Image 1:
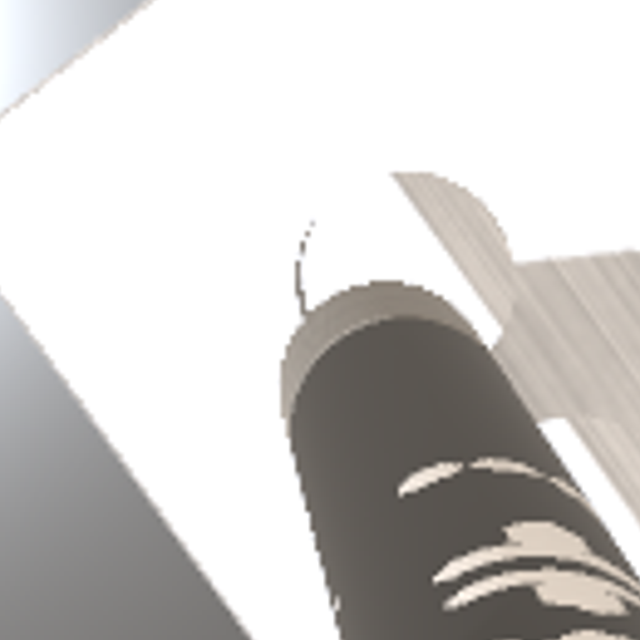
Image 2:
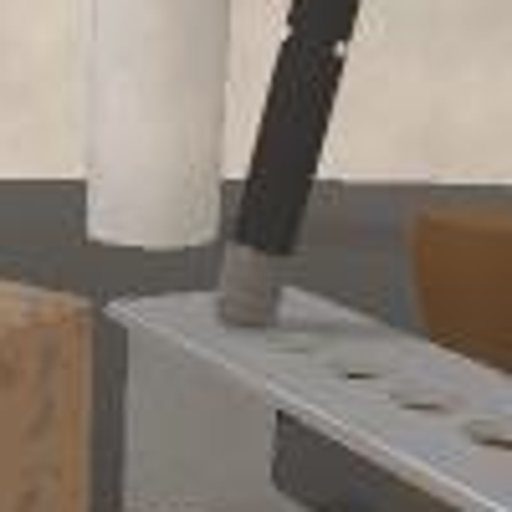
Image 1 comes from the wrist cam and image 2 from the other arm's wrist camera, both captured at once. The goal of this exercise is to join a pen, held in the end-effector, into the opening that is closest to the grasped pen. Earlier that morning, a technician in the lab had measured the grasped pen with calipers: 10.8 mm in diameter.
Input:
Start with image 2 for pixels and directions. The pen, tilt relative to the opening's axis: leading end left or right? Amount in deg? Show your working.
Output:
Leading end at (242, 319)
30 mm back along its center line: (288, 147)
If it were straight, that would be at (252, 141)
The difference has a component of 36.3 px right
At about 6.18 px/mm, that's 36.3 / 6.18 = 5.9 mm
Its rear end leans asin(5.9 / 30) = 11° that way, so its leading end points left
=> Left, 11 degrees
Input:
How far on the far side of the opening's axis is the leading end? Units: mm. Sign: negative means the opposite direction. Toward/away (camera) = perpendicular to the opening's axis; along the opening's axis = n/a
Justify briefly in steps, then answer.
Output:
Leading end at (242, 319), opening at (249, 317)
Gap along the axis ≈ 1.0 mm
Pushed straight in, it lands at (242, 325)
Its miss has a component of 7.8 px toward the camera
Scale that way ≈ 1.54 px/mm
Offset = 7.8 / 1.54 = 5.1 mm
=> -5.1
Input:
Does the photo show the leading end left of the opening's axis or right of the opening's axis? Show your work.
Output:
Leading end at (242, 319), opening at (249, 317)
Gap along the axis ≈ 1.0 mm
Pushed straight in, it lands at (242, 325)
Its miss has a component of 6.7 px left
Scale that way ≈ 5.88 px/mm
Offset = 6.7 / 5.88 = 1.1 mm
=> Left
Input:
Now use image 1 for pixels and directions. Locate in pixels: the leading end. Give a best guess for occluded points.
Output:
(382, 383)
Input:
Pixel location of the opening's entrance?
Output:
(404, 281)
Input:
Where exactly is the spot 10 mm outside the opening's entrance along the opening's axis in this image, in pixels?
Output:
(380, 310)
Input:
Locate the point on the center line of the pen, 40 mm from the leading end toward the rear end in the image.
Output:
(461, 559)
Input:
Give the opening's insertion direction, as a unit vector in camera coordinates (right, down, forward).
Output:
[0.20, -0.27, 0.94]
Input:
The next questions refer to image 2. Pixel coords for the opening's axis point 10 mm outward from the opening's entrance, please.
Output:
(252, 261)
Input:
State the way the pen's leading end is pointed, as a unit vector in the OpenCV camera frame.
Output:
[-0.22, 0.91, 0.36]
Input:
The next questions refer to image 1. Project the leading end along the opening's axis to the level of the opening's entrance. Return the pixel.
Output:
(384, 380)
